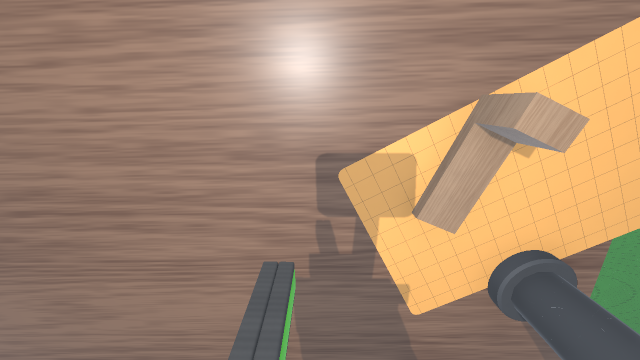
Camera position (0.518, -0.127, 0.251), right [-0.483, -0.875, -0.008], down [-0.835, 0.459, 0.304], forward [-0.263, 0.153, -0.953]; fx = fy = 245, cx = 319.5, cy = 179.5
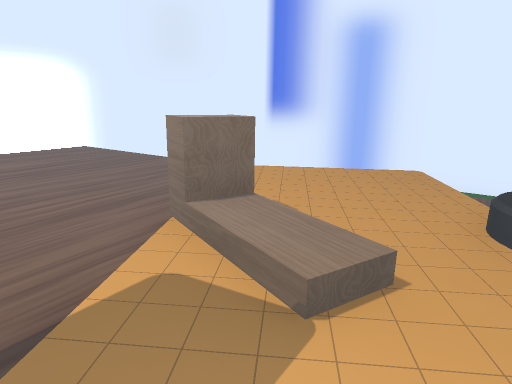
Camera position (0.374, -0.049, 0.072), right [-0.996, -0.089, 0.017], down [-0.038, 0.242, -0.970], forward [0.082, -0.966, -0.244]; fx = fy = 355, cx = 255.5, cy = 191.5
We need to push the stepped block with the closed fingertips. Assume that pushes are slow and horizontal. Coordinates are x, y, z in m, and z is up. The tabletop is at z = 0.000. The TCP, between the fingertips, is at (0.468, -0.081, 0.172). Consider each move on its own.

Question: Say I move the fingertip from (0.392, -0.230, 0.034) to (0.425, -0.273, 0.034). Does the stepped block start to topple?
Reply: No.

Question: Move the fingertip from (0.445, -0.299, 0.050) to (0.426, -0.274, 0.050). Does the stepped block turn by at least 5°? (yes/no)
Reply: no

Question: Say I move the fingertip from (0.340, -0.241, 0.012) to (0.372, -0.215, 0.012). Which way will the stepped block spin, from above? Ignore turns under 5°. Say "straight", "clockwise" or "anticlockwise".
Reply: clockwise
